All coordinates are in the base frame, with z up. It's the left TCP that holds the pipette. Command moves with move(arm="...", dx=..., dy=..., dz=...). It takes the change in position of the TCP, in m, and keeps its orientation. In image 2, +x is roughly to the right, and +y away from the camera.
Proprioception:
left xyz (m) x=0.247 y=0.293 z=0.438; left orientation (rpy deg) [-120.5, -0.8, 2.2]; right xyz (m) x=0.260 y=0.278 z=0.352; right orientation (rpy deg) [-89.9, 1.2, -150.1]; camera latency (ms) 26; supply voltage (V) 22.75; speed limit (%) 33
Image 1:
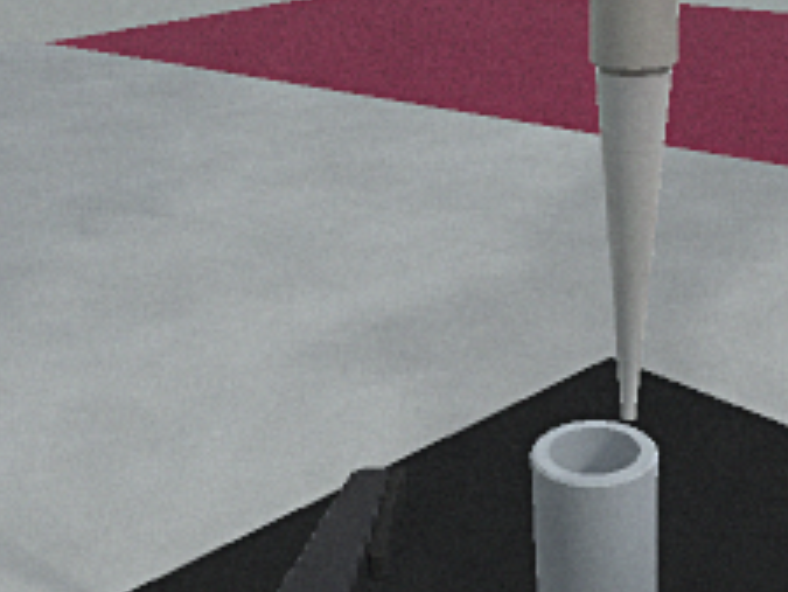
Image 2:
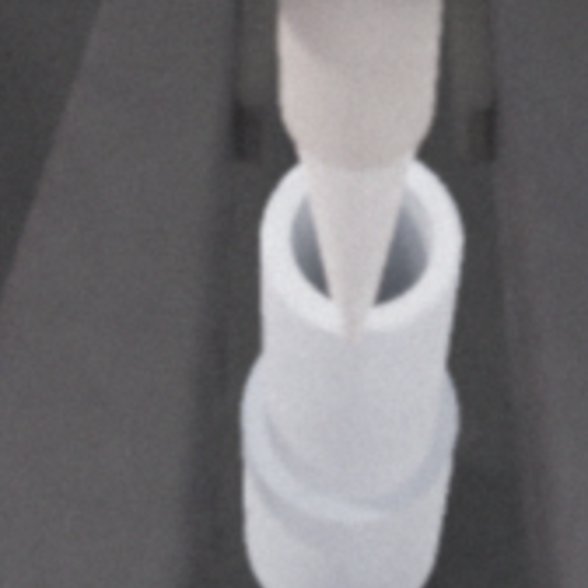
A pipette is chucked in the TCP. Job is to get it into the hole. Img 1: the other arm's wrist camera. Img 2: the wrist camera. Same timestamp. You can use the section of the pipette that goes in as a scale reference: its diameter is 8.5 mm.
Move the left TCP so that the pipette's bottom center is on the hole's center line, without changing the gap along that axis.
move(arm="left", dx=0.001, dy=0.008, dz=0.000)
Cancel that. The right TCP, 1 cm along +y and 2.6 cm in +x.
move(arm="right", dx=0.026, dy=0.010, dz=0.000)
